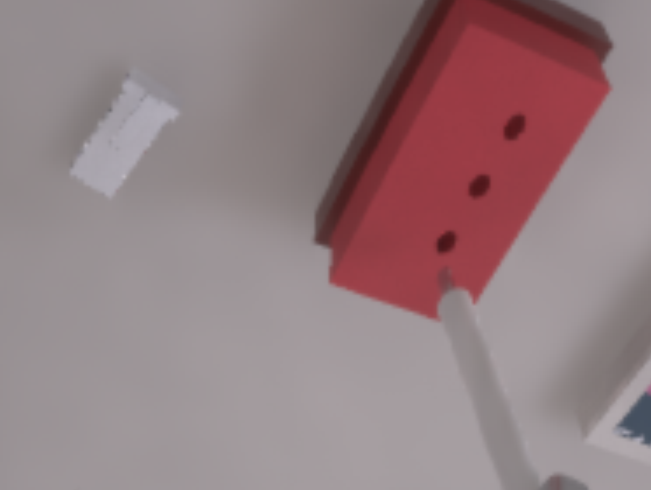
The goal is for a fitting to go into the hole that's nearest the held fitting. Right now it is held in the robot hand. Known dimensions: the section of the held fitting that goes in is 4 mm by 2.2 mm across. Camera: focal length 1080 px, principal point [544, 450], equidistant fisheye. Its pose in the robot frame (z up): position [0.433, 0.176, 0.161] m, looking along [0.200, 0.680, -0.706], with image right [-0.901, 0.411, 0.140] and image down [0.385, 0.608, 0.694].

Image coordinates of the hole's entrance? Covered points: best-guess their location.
[446, 243]
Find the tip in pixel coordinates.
[443, 276]
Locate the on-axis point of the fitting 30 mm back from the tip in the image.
[498, 425]
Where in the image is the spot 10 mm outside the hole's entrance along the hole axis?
[450, 279]
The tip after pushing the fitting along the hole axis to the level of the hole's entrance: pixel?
[440, 249]
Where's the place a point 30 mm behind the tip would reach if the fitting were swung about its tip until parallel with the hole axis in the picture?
[459, 406]
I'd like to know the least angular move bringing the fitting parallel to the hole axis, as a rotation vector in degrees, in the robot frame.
[13, 5, 0]
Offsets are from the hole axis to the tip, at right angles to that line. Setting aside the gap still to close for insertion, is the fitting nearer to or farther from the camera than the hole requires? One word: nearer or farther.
farther
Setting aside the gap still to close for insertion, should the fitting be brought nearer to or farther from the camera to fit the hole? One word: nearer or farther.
nearer
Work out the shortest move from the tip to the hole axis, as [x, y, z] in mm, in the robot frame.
[-1.4, -0.6, 0.0]
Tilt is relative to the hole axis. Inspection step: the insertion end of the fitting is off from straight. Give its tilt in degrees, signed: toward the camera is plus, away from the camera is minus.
10°
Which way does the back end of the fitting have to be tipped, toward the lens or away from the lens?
Toward the lens
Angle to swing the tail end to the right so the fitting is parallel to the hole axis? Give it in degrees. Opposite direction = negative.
-9
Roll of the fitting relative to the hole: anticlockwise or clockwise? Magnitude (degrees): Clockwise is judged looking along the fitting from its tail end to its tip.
Unclear from this view: somewhere between 5° clockwise and 34° anticlockwise. I'd look again from closer, or from another side.
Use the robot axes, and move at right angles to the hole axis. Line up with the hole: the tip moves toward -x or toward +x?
-x
